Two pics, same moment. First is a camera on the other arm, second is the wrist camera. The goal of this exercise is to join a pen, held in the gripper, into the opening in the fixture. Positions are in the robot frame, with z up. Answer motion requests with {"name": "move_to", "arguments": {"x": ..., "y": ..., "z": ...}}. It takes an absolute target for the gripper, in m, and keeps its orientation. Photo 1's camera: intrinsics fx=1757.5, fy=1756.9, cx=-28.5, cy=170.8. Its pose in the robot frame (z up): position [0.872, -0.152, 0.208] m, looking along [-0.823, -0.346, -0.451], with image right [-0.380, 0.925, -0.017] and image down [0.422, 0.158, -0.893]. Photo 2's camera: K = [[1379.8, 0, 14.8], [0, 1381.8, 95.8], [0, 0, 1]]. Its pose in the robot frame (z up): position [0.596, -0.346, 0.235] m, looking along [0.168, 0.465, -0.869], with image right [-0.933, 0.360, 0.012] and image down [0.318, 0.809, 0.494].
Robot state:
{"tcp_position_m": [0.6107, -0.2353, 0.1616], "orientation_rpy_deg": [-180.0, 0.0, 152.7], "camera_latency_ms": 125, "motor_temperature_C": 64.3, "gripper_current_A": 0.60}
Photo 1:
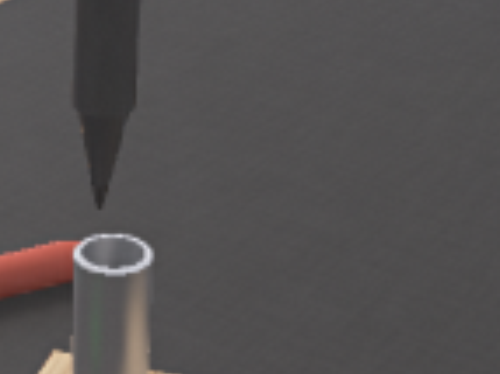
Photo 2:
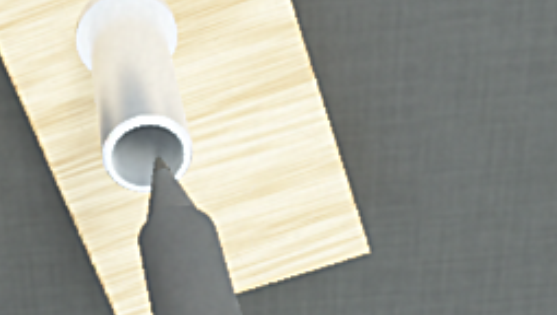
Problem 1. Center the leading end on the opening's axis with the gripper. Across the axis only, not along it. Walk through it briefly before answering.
Now at [0.6107, -0.2353, 0.1616]
Move by [0.0020, 0.0033, 0.0000]
x: 0.6107 + 0.0020 = 0.6127
y: -0.2353 + 0.0033 = -0.2320
z: 0.1616 + 0.0000 = 0.1616
Final answer: {"name": "move_to", "arguments": {"x": 0.6127, "y": -0.2320, "z": 0.1616}}
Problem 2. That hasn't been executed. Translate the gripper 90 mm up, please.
{"name": "move_to", "arguments": {"x": 0.6107, "y": -0.2353, "z": 0.2516}}
